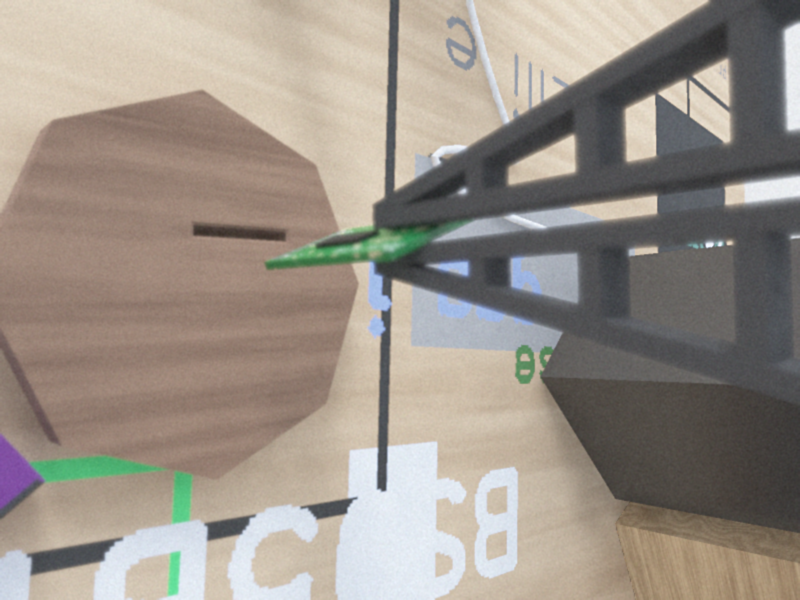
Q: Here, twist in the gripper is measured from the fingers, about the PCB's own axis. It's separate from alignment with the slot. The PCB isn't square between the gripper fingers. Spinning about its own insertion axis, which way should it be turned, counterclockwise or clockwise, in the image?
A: clockwise

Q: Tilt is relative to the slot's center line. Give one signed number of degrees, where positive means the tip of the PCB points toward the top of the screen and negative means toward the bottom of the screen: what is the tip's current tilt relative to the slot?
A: 2

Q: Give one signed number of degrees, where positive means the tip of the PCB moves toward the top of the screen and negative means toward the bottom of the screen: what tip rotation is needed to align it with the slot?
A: -2

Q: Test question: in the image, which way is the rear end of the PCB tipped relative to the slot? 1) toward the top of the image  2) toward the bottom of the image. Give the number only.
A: 2

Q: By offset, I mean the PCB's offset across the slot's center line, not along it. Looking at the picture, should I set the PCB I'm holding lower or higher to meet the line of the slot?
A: higher

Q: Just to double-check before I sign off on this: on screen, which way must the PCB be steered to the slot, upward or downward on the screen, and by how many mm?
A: Upward, 5.6 mm

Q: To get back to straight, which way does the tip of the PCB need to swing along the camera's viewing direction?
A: Toward the camera

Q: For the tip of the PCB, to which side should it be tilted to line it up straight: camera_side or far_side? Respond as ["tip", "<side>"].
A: ["tip", "camera_side"]

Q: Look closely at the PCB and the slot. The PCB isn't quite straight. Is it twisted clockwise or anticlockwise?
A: anticlockwise

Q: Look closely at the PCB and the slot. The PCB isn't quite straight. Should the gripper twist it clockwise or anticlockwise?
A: clockwise

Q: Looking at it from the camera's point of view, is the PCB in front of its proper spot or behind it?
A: behind
